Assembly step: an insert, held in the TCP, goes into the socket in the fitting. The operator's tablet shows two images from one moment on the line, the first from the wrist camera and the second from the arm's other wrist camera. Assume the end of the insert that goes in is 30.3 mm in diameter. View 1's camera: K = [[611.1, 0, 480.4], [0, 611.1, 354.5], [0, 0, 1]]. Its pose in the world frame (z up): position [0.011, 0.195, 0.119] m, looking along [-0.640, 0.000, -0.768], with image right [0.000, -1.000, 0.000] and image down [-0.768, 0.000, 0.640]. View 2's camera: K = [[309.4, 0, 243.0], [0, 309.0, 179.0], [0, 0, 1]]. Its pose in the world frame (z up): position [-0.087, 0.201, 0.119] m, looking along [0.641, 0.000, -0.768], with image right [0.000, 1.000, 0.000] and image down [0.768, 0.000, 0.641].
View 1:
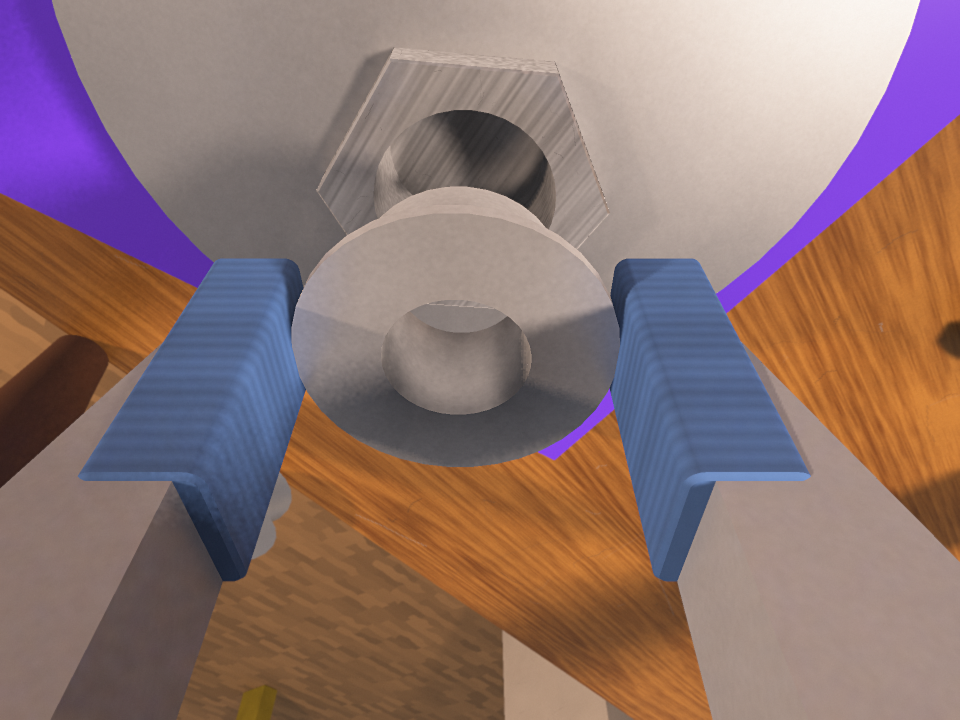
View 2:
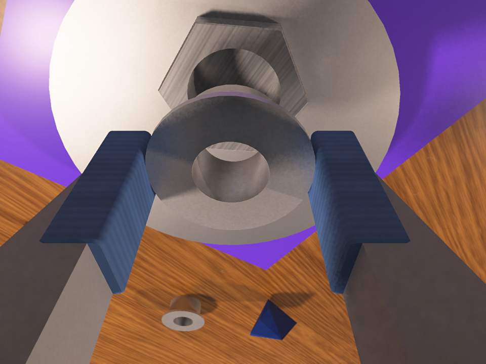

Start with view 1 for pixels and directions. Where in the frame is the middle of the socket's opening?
[464, 203]
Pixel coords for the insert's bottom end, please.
[460, 282]
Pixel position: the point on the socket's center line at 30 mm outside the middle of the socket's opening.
[460, 296]
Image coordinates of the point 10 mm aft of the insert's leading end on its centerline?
[458, 322]
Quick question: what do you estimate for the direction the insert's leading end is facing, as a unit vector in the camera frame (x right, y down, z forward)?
[0.00, -0.64, 0.77]
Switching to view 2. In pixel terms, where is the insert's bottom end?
[232, 135]
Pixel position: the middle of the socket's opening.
[234, 96]
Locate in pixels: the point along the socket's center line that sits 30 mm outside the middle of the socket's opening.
[231, 143]
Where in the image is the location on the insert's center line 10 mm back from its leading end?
[231, 155]
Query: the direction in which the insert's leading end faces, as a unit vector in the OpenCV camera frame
[0.00, -0.64, 0.77]
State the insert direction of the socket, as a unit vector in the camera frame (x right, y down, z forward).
[0.00, -0.64, 0.77]
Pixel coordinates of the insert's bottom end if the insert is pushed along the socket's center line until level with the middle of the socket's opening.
[234, 96]
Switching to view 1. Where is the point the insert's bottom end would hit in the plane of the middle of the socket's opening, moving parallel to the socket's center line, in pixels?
[463, 204]
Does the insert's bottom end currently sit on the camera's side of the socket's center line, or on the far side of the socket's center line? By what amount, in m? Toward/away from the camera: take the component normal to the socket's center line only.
far side, 0.0002 m
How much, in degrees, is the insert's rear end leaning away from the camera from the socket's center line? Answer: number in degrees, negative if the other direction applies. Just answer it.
0
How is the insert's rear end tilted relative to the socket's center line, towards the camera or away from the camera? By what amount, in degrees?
0 degrees
